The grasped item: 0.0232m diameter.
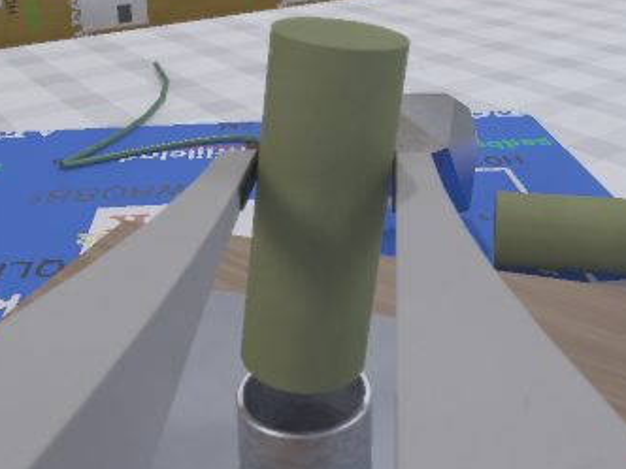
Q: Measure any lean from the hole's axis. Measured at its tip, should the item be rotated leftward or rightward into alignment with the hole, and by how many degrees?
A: Rightward, 7°
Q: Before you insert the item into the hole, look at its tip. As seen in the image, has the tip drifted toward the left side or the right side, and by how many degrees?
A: The left side, 7 degrees
